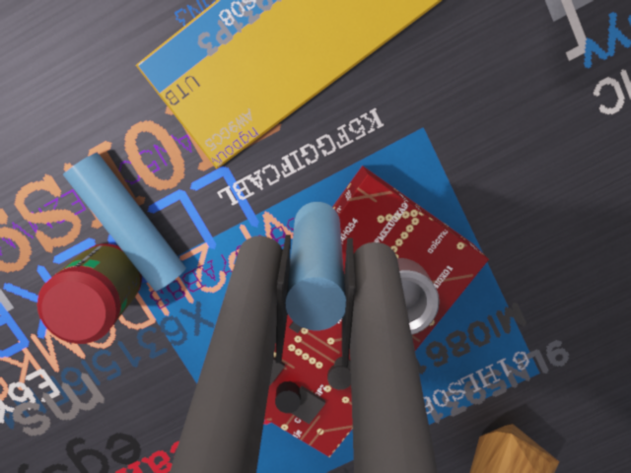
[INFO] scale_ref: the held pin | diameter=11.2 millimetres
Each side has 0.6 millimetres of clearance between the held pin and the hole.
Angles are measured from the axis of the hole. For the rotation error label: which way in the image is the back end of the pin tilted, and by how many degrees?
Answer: Left, 3°

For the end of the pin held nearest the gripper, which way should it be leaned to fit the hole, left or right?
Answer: right

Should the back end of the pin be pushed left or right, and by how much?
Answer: Right, 3°

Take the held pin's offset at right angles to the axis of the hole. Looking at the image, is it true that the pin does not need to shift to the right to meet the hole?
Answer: No

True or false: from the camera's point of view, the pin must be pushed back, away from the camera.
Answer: True

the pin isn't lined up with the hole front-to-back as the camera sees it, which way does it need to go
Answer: back, away from the camera

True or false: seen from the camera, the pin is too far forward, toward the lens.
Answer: True

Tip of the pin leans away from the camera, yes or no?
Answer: No

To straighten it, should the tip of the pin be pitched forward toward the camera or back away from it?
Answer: The tip should be pitched back away from the camera.
